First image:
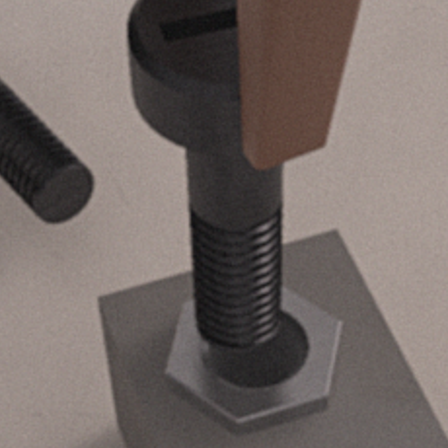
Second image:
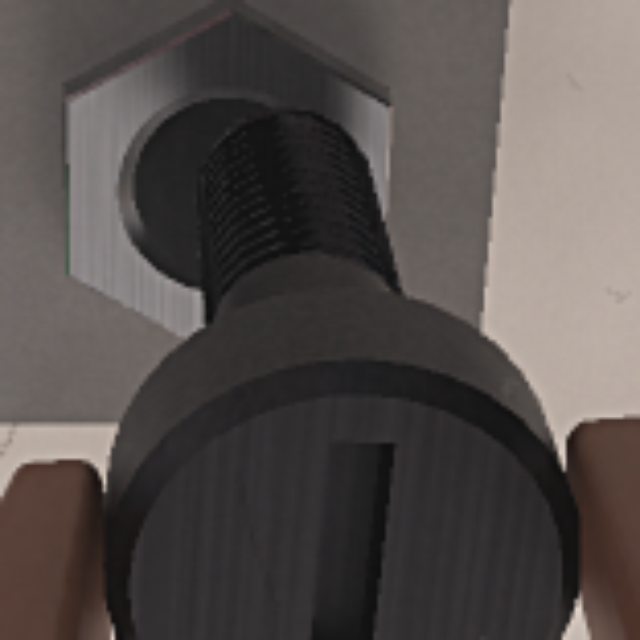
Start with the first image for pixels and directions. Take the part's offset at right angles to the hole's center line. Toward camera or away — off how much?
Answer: 4 mm away from the camera.

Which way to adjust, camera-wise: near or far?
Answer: Near.

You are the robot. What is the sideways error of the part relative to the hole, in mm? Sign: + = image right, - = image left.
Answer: -3 mm

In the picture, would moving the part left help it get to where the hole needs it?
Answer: No

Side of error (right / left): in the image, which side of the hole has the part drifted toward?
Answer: Left
